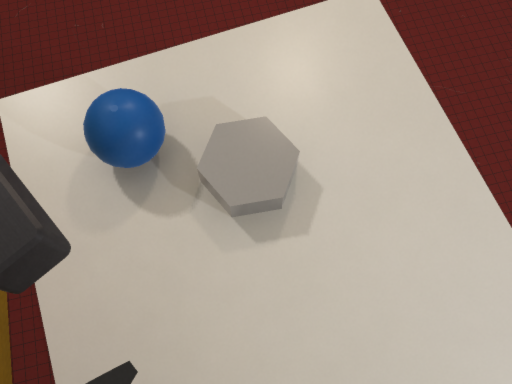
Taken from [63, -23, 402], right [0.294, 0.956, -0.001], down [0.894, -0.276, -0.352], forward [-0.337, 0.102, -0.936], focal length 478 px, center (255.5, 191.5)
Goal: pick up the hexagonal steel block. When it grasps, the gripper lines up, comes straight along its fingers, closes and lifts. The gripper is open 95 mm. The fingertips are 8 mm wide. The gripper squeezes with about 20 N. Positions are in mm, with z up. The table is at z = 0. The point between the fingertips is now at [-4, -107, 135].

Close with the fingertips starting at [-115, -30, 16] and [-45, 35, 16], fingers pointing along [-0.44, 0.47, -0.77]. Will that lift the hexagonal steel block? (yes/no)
no
